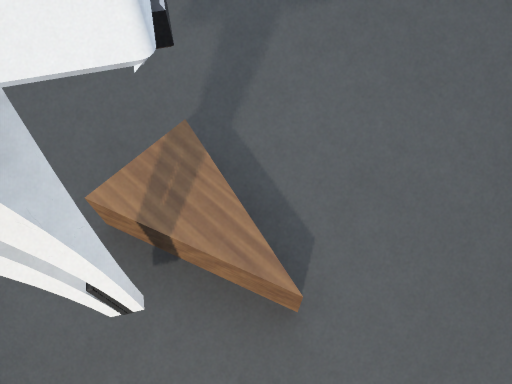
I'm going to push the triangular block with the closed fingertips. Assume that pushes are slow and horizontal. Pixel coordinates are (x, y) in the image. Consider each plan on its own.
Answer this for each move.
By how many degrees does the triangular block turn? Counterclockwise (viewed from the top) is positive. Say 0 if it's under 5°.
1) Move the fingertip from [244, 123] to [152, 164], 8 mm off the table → 31
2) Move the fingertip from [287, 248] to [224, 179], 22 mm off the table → 0
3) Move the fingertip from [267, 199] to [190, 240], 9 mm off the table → -36
